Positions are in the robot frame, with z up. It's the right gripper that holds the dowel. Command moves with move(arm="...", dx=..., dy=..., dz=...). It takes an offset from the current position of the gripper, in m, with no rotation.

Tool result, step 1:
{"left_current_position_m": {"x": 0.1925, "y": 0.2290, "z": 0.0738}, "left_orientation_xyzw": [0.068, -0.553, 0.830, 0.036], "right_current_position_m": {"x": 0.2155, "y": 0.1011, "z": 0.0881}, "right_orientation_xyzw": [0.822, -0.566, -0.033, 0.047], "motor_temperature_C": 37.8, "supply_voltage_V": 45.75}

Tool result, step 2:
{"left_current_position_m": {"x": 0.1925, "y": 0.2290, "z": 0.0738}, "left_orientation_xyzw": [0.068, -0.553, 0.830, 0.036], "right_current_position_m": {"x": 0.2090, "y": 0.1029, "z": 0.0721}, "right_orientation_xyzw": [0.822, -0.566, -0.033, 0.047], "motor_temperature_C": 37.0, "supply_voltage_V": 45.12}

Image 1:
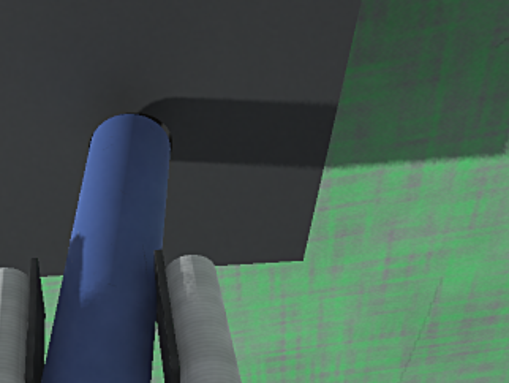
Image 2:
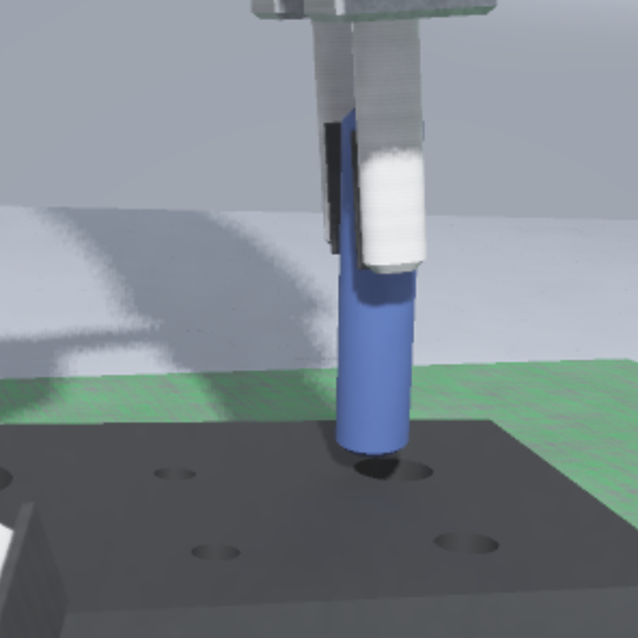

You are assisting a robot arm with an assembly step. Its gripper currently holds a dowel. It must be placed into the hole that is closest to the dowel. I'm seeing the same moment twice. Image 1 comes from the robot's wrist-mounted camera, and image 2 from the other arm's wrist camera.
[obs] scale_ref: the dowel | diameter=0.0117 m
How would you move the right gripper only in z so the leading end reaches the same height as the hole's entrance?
move(arm="right", dx=0.0000, dy=0.0000, dz=-0.0041)
